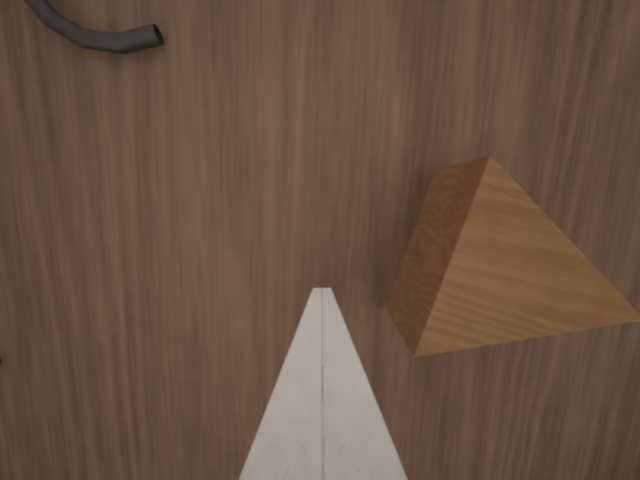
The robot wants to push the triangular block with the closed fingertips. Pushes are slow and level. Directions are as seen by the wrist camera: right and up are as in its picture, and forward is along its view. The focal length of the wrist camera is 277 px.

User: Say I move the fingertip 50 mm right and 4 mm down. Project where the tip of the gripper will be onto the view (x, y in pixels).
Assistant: (437, 305)

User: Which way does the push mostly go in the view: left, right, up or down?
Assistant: right

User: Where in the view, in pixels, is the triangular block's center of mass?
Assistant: (480, 266)

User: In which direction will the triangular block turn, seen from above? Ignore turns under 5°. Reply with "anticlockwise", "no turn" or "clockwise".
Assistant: anticlockwise

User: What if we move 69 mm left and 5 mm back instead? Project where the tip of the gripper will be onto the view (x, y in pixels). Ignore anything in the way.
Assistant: (154, 298)
